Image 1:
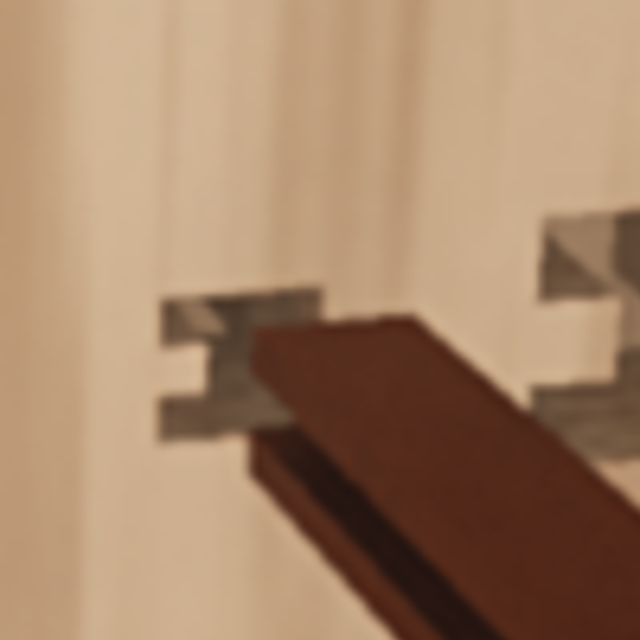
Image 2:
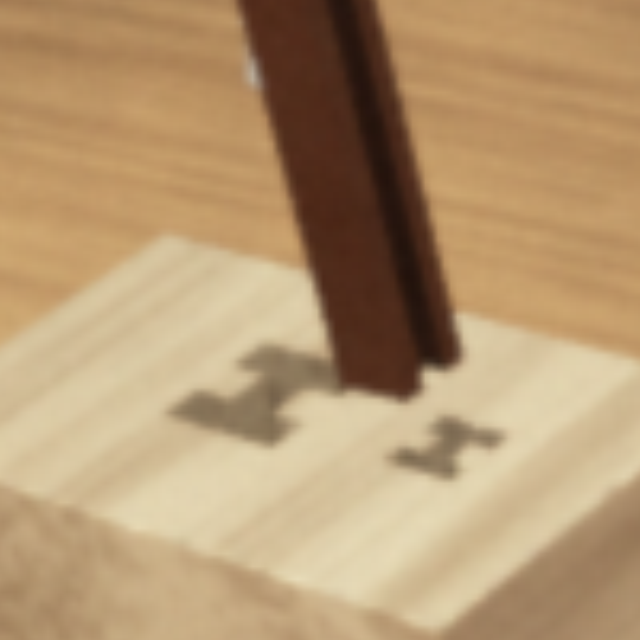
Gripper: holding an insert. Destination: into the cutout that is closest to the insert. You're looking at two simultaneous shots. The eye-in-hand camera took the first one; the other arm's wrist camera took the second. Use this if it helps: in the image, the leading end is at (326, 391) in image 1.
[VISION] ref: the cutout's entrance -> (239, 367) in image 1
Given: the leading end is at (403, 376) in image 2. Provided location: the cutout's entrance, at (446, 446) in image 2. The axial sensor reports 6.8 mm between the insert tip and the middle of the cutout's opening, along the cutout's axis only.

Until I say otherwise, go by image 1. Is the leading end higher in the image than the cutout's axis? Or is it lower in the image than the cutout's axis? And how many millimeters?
1.1 mm higher
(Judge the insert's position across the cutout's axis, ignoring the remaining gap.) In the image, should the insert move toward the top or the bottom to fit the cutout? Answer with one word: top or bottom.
bottom
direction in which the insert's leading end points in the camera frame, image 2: [0.23, 0.81, 0.54]
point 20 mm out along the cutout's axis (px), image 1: (337, 499)
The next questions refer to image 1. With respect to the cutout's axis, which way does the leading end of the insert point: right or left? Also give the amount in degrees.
4° left
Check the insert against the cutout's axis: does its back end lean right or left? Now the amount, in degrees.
4° right
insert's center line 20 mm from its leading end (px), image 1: (469, 532)
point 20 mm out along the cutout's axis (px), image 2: (404, 242)
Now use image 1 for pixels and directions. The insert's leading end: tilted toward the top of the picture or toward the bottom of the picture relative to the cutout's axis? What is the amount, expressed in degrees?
0°
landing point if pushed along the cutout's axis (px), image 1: (293, 349)
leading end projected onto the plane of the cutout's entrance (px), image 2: (418, 444)
